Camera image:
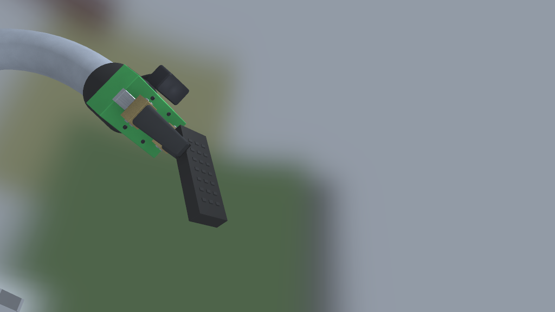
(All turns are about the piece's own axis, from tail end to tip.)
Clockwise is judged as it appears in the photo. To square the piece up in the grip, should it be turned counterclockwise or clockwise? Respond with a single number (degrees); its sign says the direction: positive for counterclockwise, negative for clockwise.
-18.4
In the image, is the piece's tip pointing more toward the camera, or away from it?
toward
